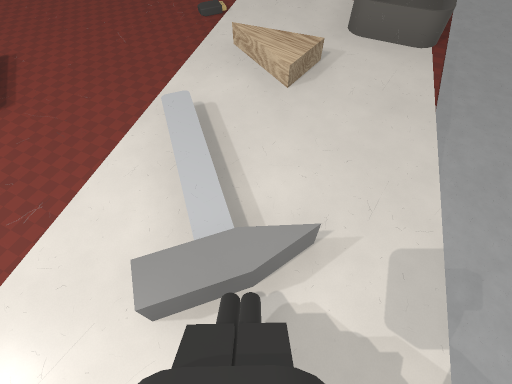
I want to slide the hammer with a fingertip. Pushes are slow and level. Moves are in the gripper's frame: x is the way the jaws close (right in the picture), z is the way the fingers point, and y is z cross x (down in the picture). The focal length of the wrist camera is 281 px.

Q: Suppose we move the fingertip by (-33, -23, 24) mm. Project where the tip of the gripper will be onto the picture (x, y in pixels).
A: (189, 252)

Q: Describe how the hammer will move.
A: It slides, and turns clockwise by about 20° (seen from above).
